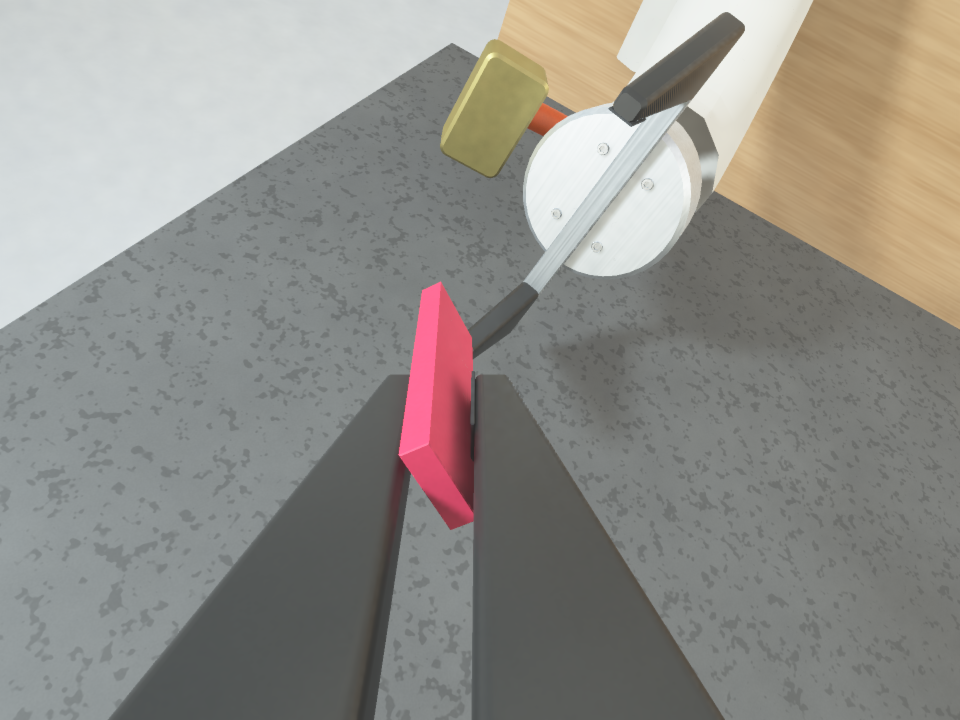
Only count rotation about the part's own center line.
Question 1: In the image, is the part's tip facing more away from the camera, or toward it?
away

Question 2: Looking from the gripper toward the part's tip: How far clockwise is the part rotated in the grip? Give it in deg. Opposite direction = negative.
-26

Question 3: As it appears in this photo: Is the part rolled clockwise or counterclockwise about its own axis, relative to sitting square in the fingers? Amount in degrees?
26 deg counterclockwise

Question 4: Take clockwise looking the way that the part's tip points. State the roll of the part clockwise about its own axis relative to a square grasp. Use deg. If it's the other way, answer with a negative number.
-26
